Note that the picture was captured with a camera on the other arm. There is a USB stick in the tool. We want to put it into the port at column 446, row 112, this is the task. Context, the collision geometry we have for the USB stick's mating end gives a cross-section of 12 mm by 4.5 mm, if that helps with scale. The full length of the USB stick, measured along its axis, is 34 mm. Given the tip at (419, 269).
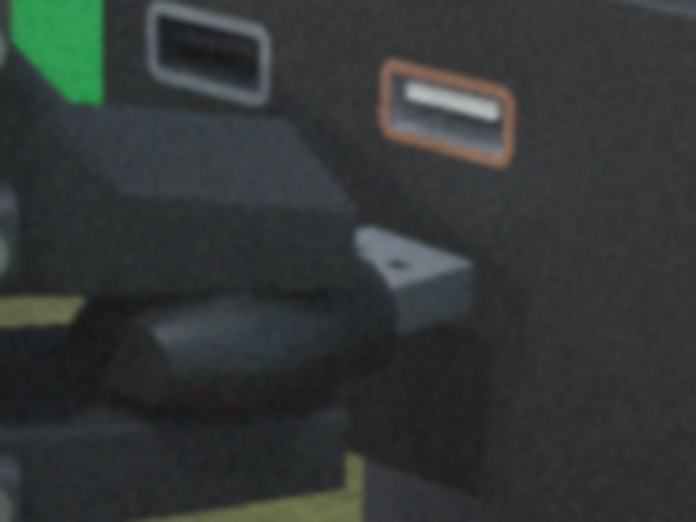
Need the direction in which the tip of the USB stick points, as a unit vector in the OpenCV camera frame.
[0.65, -0.30, 0.70]

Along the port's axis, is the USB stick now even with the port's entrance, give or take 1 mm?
no

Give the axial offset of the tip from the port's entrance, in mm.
4

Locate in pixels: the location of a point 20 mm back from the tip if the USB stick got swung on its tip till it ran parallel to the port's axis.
(259, 323)

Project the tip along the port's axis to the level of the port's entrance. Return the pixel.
(450, 259)

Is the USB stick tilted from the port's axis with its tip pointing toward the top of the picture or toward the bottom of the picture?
down

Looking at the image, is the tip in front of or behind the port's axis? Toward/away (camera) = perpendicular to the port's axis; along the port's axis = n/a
behind

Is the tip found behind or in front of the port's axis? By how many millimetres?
4 mm behind

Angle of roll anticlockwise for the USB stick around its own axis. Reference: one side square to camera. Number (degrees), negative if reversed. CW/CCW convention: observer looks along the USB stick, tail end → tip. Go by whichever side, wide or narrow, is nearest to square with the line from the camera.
-26

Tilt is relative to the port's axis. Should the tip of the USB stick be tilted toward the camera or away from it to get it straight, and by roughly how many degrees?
Away from the camera, 3°

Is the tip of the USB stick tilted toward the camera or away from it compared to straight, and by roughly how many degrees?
Toward the camera, 3°

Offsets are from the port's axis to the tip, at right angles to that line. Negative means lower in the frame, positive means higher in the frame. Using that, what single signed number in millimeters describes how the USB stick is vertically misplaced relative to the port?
-12 mm

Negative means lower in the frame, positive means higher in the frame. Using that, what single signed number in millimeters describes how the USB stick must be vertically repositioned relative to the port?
+12 mm
